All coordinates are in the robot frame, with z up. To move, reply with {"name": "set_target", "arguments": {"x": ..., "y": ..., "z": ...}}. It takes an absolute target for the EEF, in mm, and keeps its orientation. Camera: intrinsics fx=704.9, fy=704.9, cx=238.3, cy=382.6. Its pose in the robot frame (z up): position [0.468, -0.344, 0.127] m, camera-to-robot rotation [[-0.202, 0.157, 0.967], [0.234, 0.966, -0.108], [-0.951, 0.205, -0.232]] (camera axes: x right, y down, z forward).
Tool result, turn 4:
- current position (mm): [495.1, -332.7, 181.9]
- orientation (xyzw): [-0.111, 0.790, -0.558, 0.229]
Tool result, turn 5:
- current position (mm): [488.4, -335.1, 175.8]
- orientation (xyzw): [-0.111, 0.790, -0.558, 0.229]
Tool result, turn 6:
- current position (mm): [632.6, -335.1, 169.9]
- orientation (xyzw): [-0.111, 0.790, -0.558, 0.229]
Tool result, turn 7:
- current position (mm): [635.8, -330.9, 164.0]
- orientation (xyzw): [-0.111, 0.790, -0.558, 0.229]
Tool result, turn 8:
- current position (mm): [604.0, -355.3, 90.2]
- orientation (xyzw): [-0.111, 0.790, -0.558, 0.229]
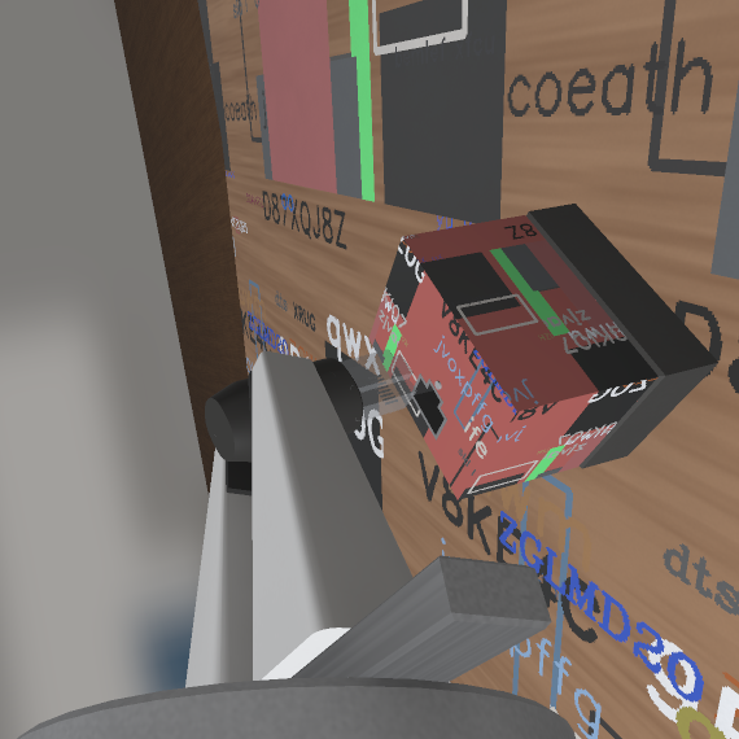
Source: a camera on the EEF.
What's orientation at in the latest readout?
[-0.111, 0.790, -0.558, 0.229]
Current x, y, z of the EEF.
[604.0, -355.3, 90.2]
